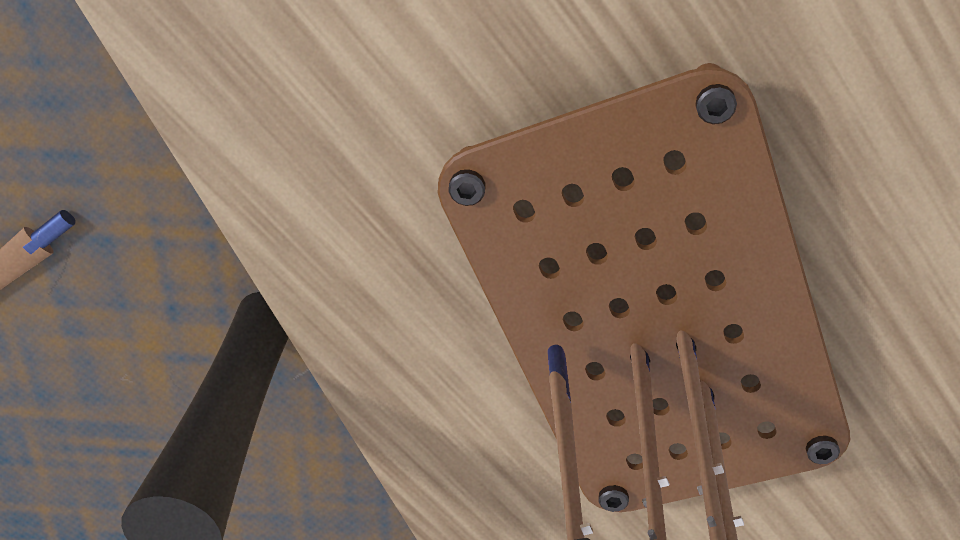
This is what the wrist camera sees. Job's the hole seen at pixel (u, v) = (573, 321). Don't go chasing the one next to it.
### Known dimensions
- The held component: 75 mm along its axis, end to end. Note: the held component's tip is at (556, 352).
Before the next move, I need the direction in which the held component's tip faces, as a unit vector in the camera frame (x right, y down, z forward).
[0.00, -0.55, 0.83]
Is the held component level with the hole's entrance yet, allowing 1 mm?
No
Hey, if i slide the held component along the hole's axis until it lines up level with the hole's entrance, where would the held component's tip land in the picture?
(556, 335)
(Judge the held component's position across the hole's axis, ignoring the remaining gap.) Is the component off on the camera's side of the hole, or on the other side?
the other side
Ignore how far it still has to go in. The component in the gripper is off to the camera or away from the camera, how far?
Away from the camera, 3.0 mm.
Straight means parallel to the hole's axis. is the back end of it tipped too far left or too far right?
right
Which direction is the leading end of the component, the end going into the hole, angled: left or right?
left
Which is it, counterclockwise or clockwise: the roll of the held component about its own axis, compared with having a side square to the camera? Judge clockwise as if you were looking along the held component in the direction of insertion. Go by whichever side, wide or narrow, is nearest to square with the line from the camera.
Counterclockwise
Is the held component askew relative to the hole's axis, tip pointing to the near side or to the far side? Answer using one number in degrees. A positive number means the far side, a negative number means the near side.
-0.4
